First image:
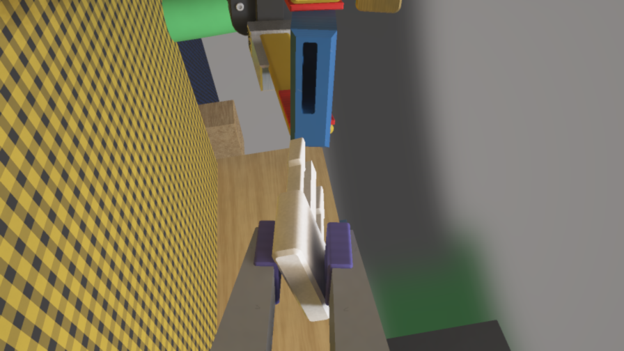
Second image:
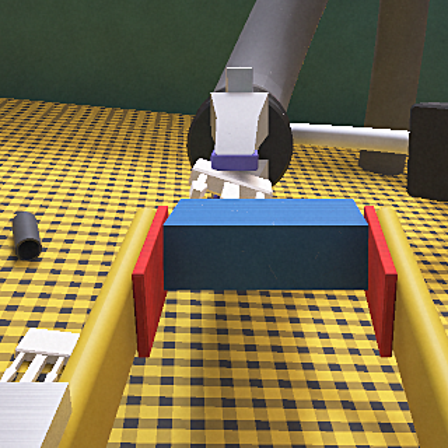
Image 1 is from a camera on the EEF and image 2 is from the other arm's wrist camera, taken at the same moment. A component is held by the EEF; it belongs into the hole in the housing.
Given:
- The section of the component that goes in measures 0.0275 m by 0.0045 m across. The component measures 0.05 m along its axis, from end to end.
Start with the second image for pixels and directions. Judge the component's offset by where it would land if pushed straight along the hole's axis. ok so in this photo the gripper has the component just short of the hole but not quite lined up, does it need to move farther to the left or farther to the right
farther to the right

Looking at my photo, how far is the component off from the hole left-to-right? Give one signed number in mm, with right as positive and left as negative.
-19 mm

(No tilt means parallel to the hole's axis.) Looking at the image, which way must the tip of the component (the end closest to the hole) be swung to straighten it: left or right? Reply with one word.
left

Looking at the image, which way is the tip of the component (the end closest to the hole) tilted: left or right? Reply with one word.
right

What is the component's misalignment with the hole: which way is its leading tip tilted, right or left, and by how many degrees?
Right, 1.9 degrees
